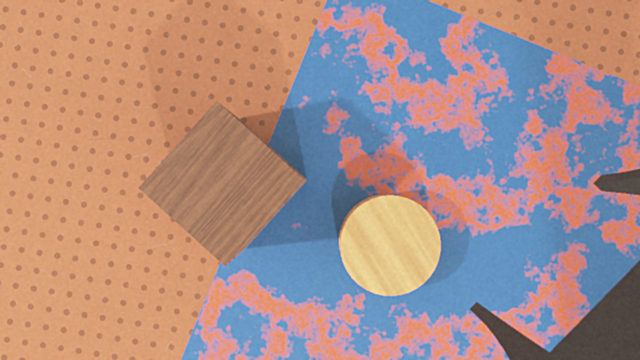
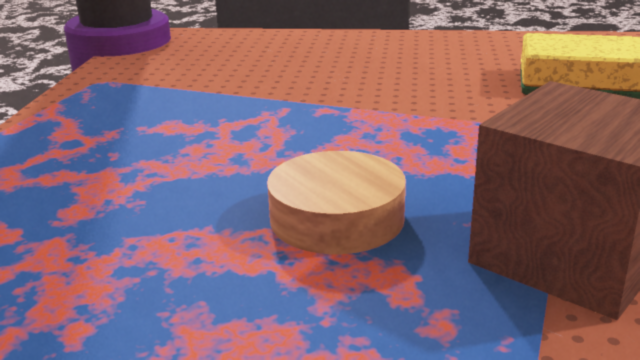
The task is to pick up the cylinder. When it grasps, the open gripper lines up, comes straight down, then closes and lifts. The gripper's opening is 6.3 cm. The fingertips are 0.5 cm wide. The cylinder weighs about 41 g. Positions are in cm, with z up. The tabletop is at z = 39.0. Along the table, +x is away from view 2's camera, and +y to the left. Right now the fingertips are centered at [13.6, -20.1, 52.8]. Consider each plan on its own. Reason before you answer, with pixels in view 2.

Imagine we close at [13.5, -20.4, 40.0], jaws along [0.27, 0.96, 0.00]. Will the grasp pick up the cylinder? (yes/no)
Open fingertips: [197, 213] and [328, 229]
Their height above the table: 1.0 cm
Way in: a finger hits the cylinder at [336, 207].
Answer: no

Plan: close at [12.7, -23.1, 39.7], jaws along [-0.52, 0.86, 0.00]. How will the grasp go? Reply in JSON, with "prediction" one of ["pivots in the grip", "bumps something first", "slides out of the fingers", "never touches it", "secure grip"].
Open fingertips: [260, 255] and [381, 214]
Their height above the table: 0.7 cm
Way in: a finger hits the cylinder at [384, 186].
Answer: {"prediction": "bumps something first"}
